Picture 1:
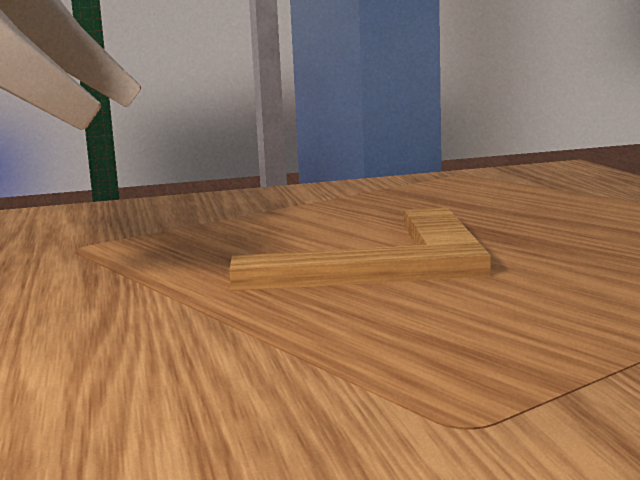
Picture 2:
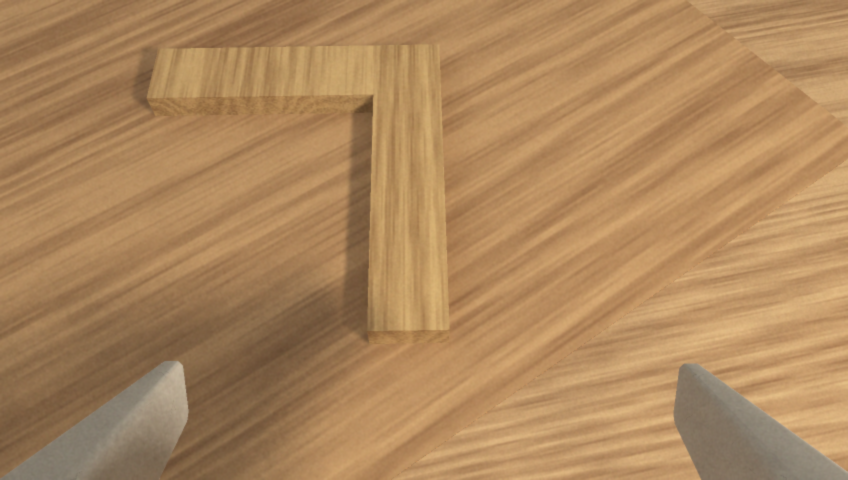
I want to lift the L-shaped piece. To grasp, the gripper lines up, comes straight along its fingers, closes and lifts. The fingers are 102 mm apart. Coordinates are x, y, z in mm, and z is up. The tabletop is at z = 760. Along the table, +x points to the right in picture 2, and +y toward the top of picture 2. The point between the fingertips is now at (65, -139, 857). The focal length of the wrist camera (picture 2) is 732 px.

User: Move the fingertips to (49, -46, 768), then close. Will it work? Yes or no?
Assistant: Yes
